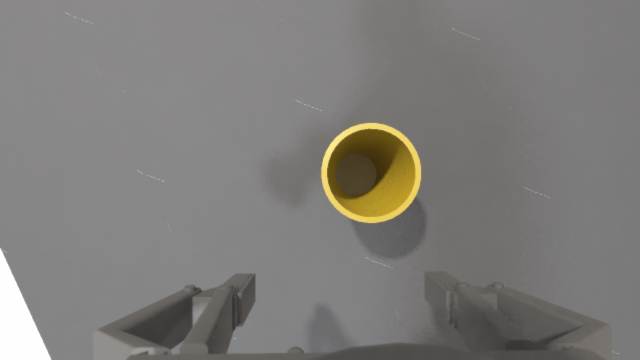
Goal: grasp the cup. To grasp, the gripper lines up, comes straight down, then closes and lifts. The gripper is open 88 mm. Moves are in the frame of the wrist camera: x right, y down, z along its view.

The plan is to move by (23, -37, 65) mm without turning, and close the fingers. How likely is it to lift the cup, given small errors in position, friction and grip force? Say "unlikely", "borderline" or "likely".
borderline

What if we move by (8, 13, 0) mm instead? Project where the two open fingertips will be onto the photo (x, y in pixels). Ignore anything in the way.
(270, 311) and (438, 309)

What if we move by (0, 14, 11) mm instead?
(259, 305) and (417, 303)
